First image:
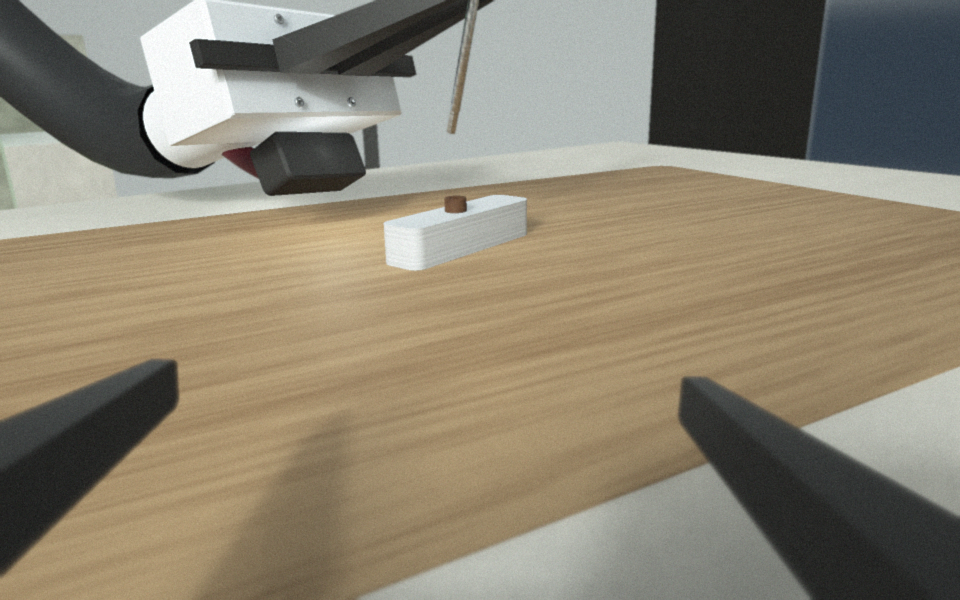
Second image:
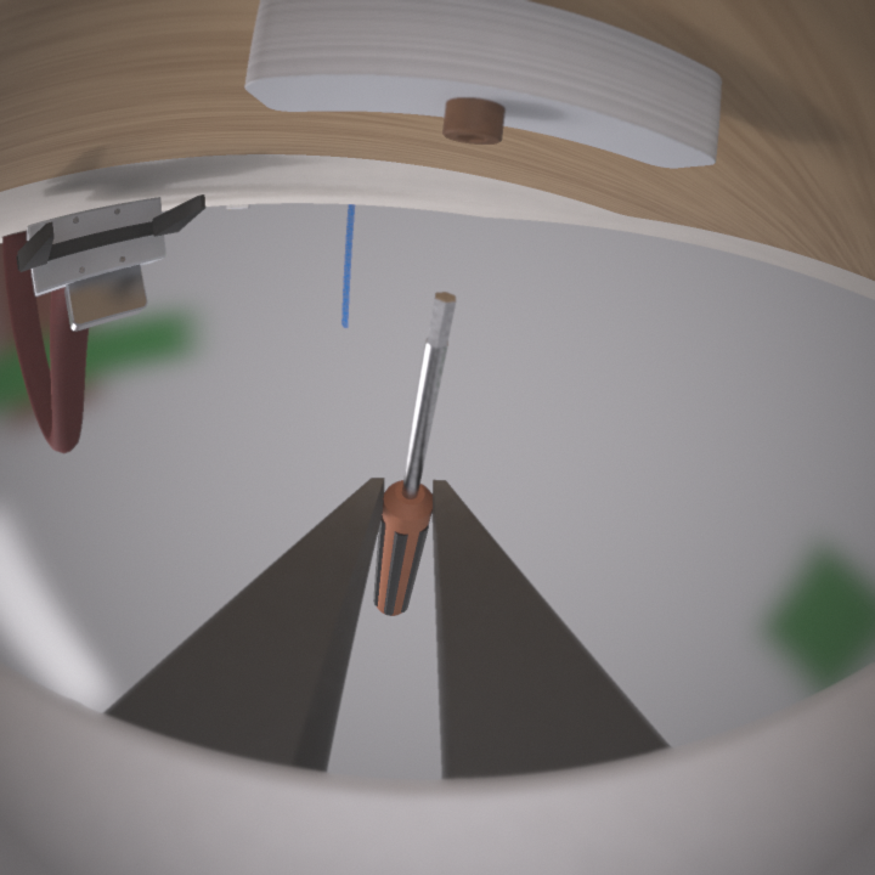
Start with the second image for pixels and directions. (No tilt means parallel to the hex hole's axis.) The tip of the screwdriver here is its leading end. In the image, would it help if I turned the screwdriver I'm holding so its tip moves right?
No
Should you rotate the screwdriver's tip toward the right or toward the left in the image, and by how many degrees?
Toward the left, 4°
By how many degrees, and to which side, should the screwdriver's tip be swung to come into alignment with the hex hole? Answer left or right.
4 degrees, left
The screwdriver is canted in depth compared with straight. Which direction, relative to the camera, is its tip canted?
Toward the camera
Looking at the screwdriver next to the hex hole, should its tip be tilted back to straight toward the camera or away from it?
Its tip should be tilted back away from the camera.
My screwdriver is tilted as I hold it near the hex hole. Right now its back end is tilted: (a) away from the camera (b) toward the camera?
a
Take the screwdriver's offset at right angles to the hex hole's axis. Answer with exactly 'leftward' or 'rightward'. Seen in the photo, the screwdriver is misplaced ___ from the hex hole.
leftward
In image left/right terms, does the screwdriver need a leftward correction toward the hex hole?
No
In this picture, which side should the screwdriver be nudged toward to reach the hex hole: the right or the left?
It should be nudged toward the right.
